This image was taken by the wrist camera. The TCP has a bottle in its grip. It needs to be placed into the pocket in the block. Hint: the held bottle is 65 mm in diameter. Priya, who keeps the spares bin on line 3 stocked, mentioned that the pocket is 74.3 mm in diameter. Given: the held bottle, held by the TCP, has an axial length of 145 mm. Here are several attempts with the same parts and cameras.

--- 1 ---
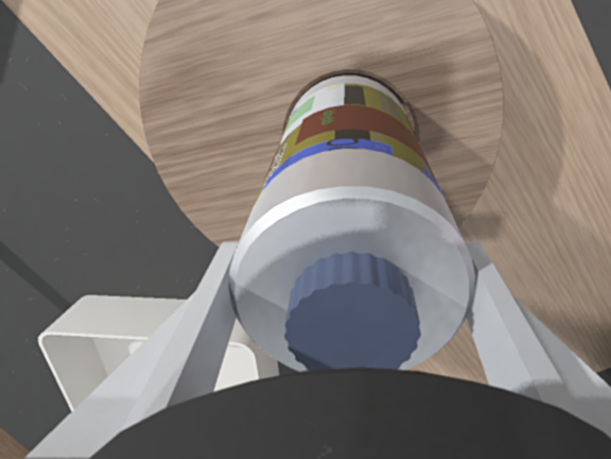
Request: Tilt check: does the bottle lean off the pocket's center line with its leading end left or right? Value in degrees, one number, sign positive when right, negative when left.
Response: -6.7
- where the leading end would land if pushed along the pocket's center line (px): [350, 133]
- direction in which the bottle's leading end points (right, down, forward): [0.00, -0.54, 0.84]

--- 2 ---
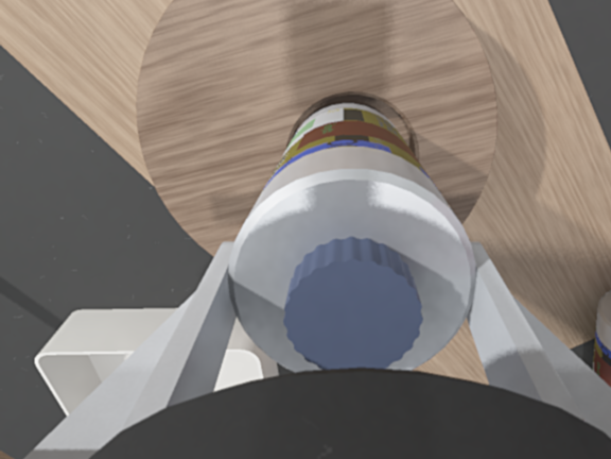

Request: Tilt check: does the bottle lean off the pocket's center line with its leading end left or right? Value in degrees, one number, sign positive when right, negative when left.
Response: -0.5
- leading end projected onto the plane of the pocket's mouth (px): [347, 155]
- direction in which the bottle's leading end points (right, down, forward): [0.00, -0.43, 0.90]

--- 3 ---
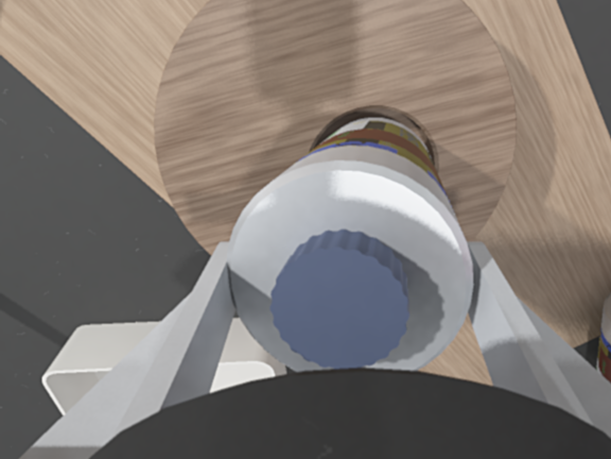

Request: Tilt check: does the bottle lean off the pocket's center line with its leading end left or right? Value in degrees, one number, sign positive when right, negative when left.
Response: 6.2
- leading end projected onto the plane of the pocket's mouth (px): [371, 169]
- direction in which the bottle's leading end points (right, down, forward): [0.12, -0.36, 0.92]

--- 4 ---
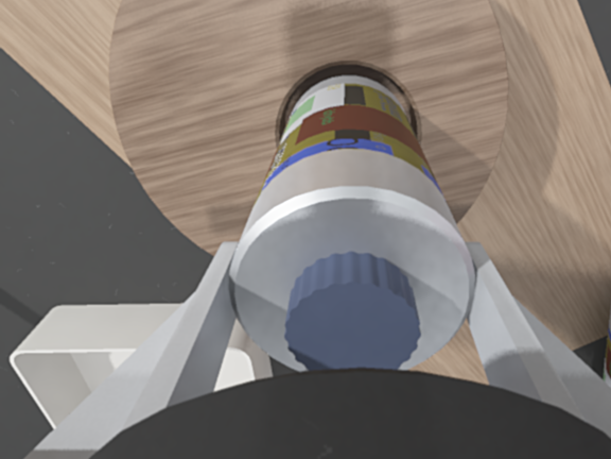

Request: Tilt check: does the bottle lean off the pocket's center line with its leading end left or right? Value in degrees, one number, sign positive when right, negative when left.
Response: 0.0
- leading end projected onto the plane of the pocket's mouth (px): [348, 139]
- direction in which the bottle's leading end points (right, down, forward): [0.00, -0.54, 0.84]

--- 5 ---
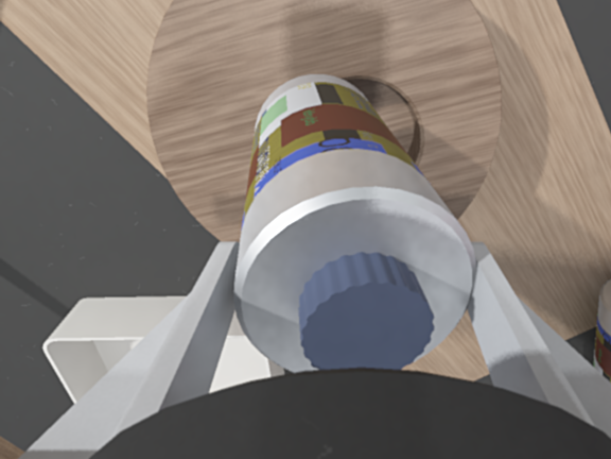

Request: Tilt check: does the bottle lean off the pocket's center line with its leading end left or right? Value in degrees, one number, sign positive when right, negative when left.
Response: -8.1
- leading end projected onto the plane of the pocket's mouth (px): [319, 125]
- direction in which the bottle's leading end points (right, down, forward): [-0.14, -0.54, 0.83]

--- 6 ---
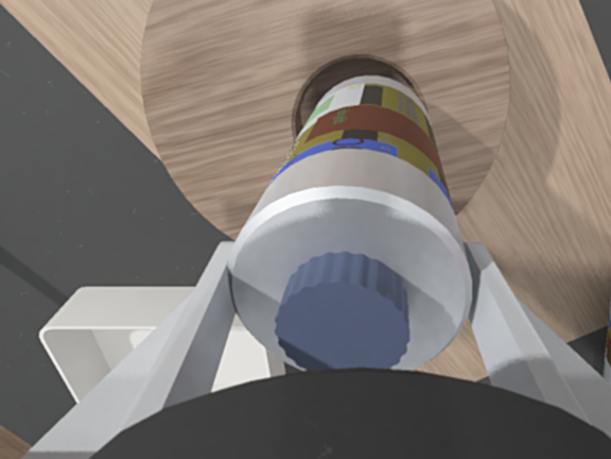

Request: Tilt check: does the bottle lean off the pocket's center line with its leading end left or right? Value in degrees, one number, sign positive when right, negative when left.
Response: 4.0
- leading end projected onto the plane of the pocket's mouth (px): [368, 129]
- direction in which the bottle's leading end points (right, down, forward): [0.10, -0.54, 0.84]

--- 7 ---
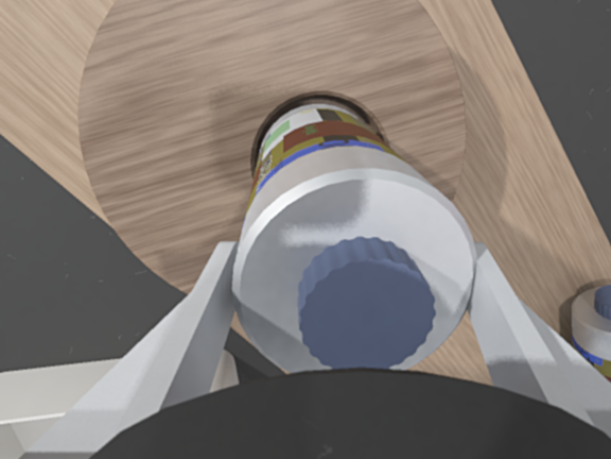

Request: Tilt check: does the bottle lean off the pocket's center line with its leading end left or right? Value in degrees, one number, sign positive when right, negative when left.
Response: 0.4
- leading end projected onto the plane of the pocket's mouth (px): [319, 164]
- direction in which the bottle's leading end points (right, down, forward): [-0.14, -0.42, 0.90]

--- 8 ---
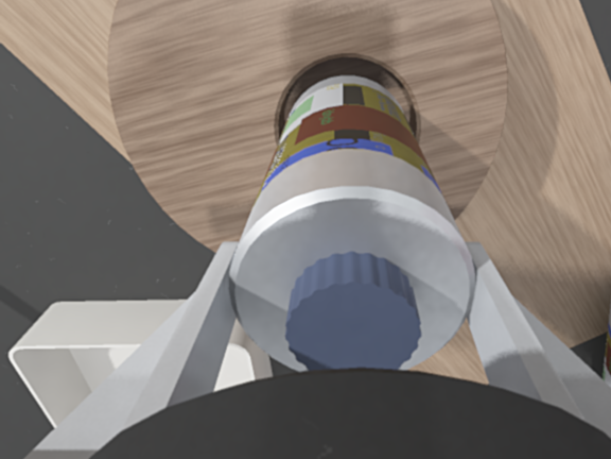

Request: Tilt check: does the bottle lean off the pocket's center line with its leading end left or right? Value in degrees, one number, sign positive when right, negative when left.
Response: -0.4
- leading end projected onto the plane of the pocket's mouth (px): [347, 138]
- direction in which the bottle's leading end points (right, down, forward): [-0.01, -0.54, 0.84]
